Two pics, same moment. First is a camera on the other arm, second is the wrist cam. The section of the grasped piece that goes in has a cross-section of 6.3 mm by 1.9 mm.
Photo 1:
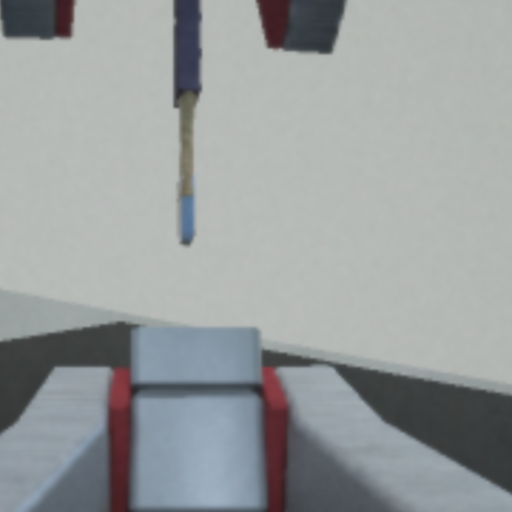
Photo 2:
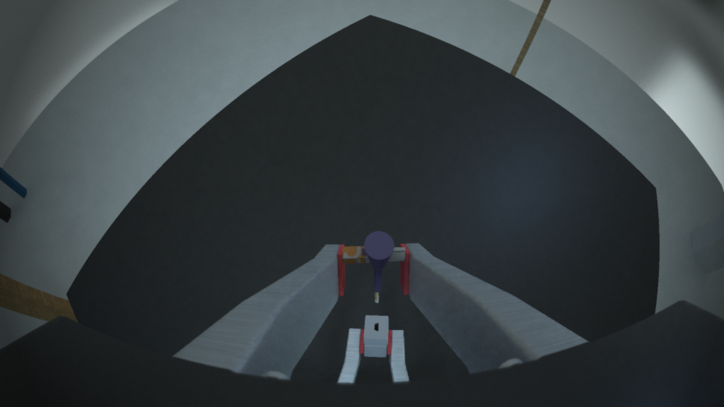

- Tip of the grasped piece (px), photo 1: (186, 242)
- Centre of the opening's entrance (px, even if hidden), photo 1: (193, 361)
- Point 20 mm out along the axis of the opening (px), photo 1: (191, 225)
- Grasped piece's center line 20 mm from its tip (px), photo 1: (186, 105)
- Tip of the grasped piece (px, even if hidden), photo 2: (376, 299)
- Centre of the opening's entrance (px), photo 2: (376, 326)
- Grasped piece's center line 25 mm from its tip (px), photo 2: (377, 281)
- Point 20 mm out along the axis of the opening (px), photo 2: (377, 306)
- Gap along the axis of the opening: 20.6 mm
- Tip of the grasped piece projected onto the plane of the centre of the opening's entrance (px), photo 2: (375, 320)
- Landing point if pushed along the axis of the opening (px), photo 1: (188, 378)
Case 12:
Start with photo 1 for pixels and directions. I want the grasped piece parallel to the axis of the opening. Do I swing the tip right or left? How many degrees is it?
1.2 degrees right
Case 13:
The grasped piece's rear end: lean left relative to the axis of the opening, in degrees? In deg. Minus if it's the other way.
-1.2
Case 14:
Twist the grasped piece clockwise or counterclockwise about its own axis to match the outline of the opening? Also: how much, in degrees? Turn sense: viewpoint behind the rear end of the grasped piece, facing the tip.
Can't tell exactly from this view: probably between 8.0 degrees clockwise and 22.0 degrees counterclockwise. A closer look or another angle would help.
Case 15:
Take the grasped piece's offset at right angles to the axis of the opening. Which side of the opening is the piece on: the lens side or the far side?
the far side
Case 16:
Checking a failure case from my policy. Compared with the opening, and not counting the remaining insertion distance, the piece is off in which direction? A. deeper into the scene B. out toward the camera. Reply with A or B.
A
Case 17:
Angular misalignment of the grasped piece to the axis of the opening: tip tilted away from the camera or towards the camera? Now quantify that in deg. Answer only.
20.3 degrees away
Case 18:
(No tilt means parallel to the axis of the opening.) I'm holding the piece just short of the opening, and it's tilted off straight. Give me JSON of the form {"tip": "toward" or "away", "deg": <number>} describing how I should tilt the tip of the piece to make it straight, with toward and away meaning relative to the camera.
{"tip": "toward", "deg": 20.3}
